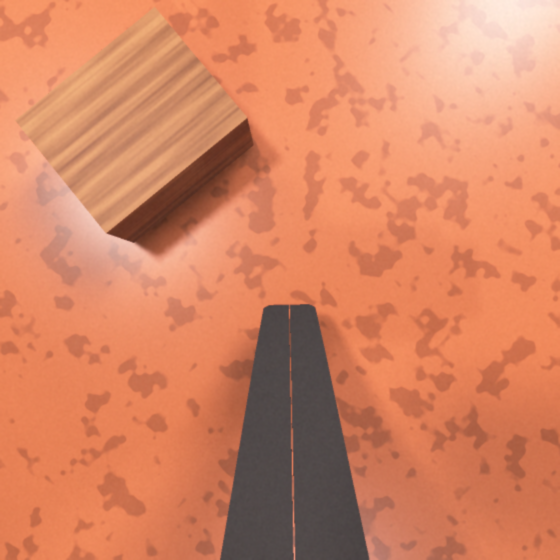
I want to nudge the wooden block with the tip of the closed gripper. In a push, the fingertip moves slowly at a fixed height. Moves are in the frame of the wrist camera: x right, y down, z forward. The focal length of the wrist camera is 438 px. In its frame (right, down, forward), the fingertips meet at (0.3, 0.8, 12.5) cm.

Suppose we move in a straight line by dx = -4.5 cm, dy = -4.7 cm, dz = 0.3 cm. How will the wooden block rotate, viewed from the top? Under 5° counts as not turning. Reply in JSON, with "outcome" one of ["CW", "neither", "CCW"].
{"outcome": "CW"}

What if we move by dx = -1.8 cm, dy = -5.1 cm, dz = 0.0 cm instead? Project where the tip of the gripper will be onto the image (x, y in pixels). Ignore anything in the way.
(225, 132)

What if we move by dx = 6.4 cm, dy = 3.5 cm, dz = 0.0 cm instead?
(512, 430)
